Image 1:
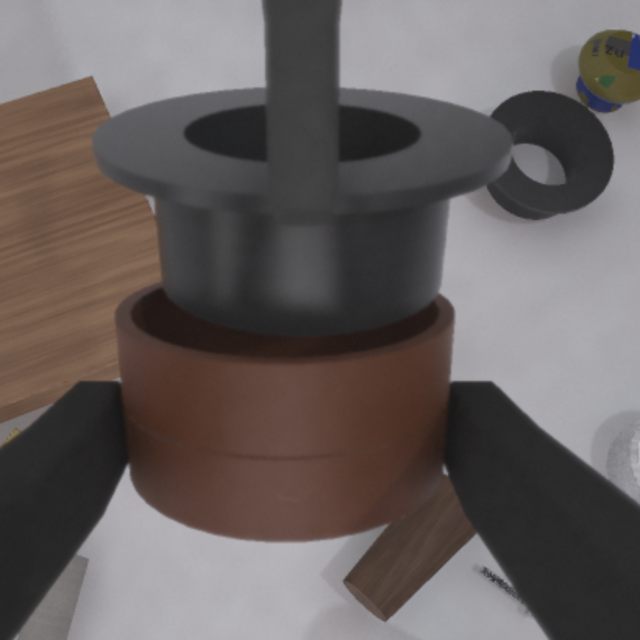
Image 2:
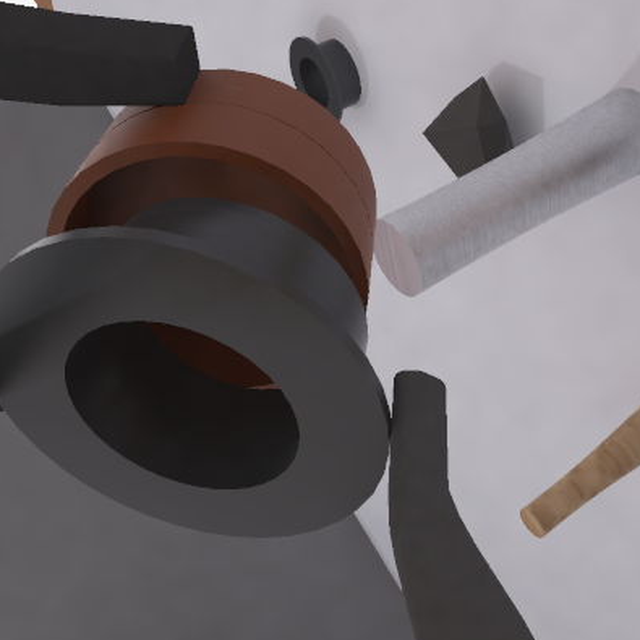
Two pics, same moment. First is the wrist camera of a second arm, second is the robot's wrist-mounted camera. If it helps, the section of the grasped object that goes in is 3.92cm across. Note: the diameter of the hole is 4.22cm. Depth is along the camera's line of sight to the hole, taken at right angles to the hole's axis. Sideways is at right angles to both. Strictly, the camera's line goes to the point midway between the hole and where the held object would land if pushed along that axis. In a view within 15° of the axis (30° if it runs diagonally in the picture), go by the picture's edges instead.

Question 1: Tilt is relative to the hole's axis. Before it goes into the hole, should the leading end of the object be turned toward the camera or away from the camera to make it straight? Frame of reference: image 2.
away

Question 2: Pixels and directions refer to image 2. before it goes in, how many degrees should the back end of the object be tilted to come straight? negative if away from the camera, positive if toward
+3.7°

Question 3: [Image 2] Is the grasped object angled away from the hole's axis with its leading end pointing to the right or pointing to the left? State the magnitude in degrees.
8.0 degrees right
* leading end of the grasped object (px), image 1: (301, 272)
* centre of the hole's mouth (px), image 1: (285, 305)
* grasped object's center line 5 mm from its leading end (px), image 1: (301, 238)
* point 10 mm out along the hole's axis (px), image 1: (284, 233)
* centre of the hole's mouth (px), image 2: (210, 286)
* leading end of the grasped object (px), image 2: (236, 314)
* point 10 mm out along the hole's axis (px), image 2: (194, 331)
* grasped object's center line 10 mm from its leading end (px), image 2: (210, 362)
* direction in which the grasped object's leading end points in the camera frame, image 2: [0.17, -0.64, 0.75]
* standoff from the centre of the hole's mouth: 3.6 mm
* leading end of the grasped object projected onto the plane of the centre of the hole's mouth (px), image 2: (240, 299)
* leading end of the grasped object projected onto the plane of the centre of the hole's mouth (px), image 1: (301, 297)
